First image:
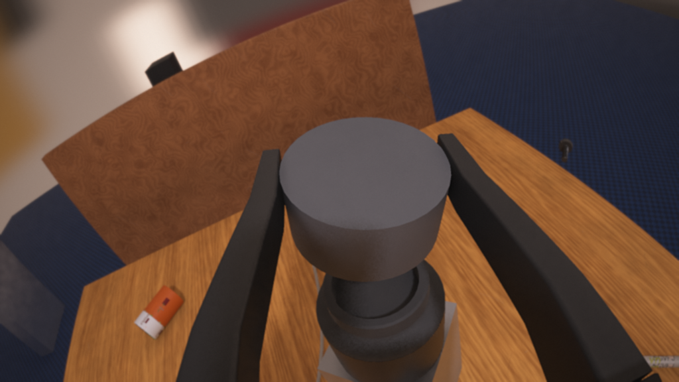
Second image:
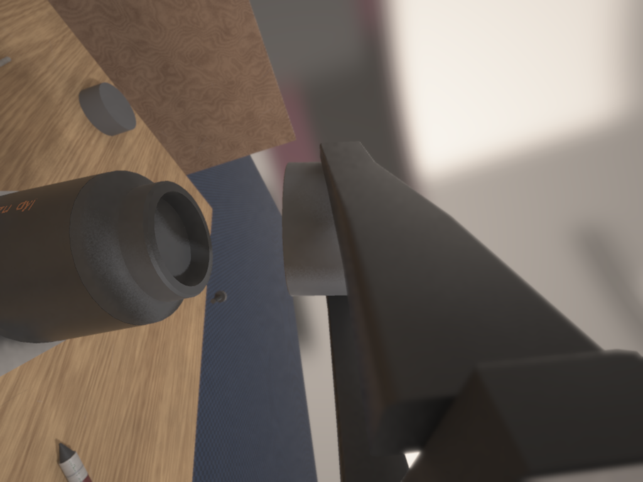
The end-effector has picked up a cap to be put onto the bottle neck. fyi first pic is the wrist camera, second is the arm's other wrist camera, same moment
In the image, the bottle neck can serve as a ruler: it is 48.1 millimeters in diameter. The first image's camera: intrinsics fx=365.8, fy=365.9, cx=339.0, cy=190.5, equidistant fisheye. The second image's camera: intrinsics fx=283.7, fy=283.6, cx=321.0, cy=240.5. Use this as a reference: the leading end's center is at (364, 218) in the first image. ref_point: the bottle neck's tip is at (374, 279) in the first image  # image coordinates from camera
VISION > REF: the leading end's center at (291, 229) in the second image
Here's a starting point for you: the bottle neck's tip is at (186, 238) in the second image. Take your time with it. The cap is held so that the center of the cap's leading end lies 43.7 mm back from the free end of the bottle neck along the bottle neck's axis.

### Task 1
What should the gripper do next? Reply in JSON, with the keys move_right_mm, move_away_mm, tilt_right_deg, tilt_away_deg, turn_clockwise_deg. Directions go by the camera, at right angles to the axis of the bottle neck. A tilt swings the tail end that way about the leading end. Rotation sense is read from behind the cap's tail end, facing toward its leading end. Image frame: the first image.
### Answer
{"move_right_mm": -2.1, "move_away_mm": 5.1, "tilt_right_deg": -10, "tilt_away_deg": 5, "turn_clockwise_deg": 0}
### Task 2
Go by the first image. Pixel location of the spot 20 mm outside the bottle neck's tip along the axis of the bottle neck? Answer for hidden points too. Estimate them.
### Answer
(367, 251)
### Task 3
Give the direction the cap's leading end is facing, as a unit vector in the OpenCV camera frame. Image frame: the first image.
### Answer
[0.04, 0.72, 0.69]
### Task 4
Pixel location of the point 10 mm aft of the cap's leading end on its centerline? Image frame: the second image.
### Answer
(316, 229)
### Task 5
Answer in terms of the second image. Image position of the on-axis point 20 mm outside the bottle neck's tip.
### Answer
(233, 229)
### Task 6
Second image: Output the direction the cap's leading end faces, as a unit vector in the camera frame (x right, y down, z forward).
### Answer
[-1.00, 0.02, 0.00]
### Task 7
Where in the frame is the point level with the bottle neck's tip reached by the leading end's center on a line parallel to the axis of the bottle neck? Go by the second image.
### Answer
(185, 250)
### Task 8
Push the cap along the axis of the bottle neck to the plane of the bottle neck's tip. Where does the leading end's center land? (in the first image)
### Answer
(381, 287)
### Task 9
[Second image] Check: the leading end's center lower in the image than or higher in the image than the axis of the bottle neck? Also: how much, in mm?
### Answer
Lower, 4.7 mm
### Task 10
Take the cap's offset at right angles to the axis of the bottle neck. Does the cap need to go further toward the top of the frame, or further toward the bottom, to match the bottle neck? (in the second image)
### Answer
Further toward the top
